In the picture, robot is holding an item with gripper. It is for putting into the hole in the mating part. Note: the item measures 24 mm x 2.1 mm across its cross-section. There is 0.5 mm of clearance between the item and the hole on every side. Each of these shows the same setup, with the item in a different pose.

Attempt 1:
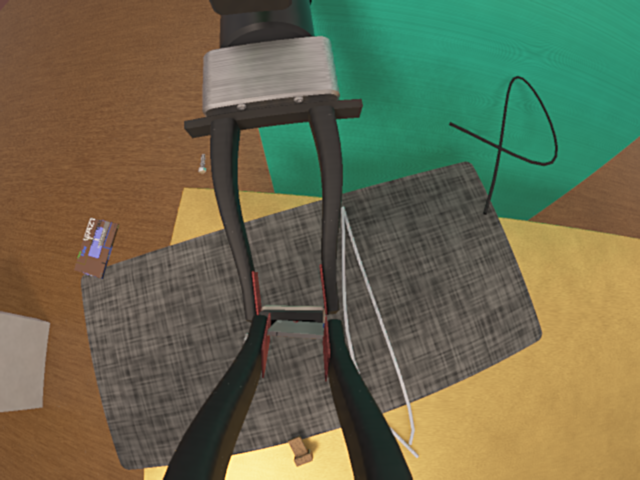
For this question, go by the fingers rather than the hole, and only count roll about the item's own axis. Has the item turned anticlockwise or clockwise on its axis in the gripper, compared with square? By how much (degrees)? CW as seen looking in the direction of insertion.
0°
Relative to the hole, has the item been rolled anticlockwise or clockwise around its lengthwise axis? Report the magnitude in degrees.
3° clockwise
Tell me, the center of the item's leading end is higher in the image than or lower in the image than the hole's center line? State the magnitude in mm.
0 mm
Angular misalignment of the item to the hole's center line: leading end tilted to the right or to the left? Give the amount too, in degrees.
3° right
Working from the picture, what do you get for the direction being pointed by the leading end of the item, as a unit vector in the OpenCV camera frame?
[0.03, 0.09, 1.00]
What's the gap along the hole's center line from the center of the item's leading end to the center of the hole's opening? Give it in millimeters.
Can't tell exactly when looking along the axis: probably 0 to 8 mm. A look from the side would help.

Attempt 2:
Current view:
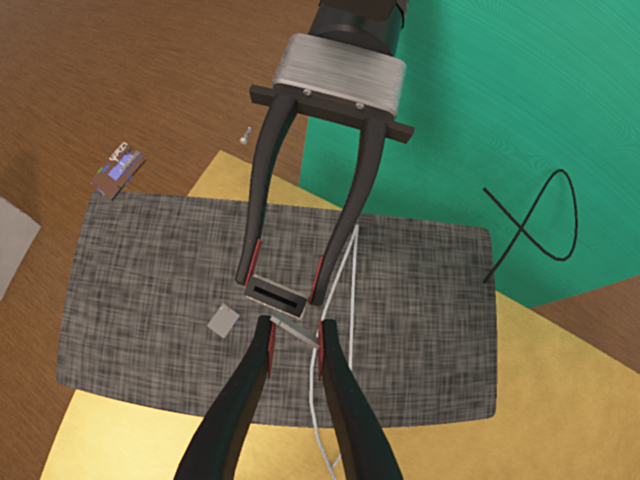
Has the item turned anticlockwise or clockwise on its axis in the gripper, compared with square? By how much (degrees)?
30° clockwise
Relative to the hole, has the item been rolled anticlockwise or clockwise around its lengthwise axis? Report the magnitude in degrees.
11° clockwise
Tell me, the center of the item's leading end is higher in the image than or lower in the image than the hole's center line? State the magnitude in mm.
14 mm lower
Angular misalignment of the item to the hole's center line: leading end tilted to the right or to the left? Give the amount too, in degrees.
0°
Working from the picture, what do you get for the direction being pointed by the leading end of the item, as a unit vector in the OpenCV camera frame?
[-0.06, 0.15, 0.99]
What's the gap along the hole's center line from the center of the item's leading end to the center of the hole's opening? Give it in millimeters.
Can't tell exactly when looking along the axis: probably 0 to 15 mm. A look from the side would help.

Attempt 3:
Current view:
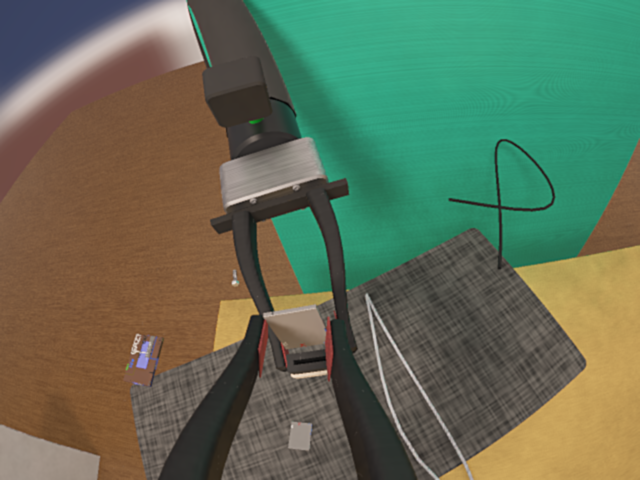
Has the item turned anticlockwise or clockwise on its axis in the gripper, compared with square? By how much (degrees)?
3° anticlockwise
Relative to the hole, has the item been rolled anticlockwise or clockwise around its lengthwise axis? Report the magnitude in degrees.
1° clockwise
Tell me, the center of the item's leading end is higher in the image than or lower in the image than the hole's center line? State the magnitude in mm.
4 mm higher
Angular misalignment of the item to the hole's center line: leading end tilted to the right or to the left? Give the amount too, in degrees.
6° right
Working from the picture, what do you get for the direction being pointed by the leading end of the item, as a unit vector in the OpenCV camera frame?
[0.24, 0.69, 0.68]
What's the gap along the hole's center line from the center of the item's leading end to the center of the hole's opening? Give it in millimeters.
Can't tell exactly when looking along the axis: probably 17 to 39 mm. A look from the side would help.

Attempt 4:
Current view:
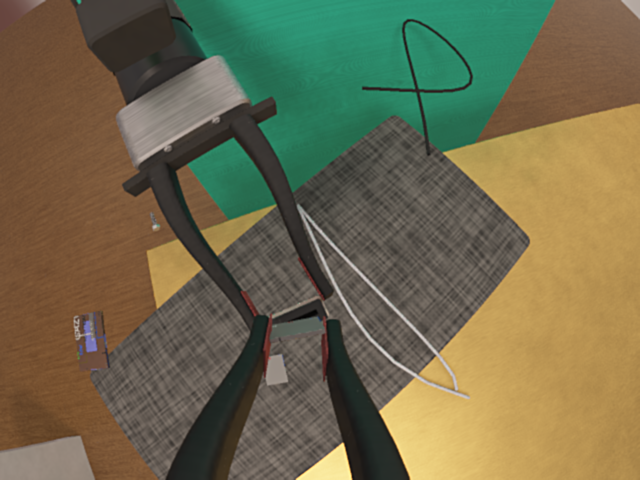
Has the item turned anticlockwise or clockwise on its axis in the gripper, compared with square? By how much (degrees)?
14° anticlockwise
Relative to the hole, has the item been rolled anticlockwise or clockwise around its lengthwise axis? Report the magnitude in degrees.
14° clockwise
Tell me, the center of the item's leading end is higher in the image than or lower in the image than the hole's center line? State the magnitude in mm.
0 mm
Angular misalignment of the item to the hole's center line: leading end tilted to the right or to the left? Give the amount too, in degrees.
2° left
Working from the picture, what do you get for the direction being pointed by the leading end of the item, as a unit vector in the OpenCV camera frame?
[-0.09, 0.06, 0.99]
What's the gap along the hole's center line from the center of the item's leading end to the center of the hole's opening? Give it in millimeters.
Can't tell exactly when looking along the axis: probably 0 to 12 mm. A look from the side would help.

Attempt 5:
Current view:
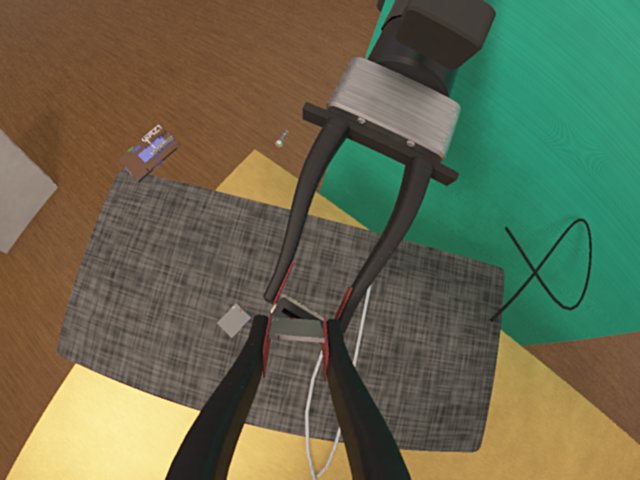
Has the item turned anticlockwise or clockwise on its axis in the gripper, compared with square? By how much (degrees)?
2° clockwise
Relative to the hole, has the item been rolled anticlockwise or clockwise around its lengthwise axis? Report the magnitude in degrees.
27° anticlockwise
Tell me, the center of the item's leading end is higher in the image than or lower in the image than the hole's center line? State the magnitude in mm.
2 mm higher
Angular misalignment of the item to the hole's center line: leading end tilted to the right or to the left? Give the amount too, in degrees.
0°
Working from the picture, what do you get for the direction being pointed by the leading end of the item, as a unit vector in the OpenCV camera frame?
[-0.06, 0.00, 1.00]
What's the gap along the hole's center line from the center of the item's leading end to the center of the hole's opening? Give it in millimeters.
Can't tell exactly when looking along the axis: probably 0 to 20 mm. A look from the side would help.

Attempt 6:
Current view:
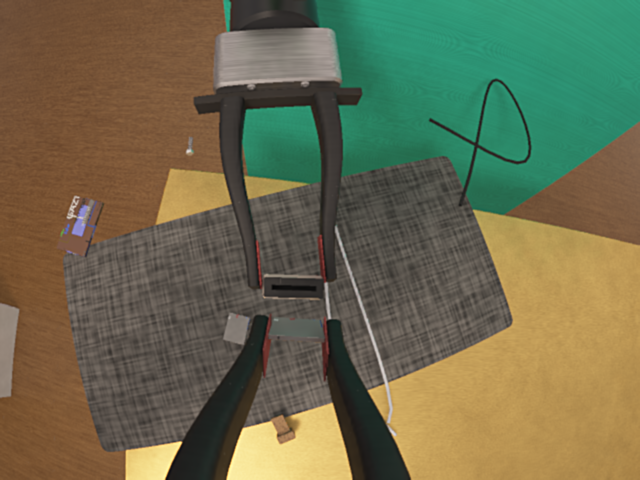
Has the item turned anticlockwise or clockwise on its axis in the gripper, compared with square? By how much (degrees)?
0°
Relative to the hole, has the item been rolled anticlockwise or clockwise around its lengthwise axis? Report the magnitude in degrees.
2° clockwise
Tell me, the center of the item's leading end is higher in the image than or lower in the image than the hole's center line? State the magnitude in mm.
16 mm lower
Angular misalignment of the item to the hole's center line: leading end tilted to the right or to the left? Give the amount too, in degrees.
4° right
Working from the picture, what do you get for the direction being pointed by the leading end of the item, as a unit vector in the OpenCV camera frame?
[-0.05, -0.02, 1.00]
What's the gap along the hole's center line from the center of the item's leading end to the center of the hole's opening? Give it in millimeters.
Can't tell exactly when looking along the axis: probably 2 to 22 mm. A look from the side would help.

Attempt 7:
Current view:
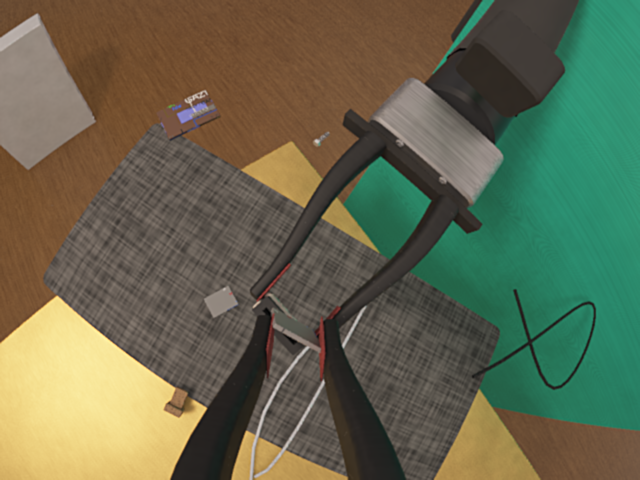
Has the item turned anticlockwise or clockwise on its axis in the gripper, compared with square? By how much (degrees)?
28° clockwise
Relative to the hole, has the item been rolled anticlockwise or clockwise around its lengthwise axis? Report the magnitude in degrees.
17° anticlockwise
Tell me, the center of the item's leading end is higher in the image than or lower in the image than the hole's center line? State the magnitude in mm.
4 mm higher
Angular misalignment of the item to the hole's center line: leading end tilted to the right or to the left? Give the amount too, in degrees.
6° left
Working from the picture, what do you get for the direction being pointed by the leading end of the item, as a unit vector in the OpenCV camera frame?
[-0.16, -0.02, 0.99]
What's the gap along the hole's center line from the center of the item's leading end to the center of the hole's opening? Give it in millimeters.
Can't tell exactly when looking along the axis: probably 0 to 13 mm. A look from the side would help.

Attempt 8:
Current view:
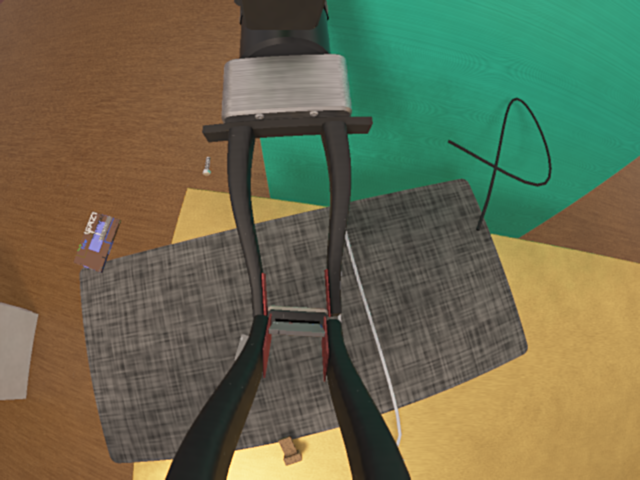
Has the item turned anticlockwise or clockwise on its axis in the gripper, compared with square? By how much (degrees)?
0°
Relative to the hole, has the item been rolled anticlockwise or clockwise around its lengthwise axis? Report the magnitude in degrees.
0°
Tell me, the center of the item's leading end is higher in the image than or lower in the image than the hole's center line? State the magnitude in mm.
0 mm
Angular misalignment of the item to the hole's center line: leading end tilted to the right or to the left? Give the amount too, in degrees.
0°
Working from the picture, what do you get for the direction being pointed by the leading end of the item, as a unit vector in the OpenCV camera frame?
[-0.06, 0.14, 0.99]
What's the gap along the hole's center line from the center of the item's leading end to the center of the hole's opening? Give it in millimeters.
Can't tell exactly when looking along the axis: probably 1 to 21 mm. A look from the side would help.
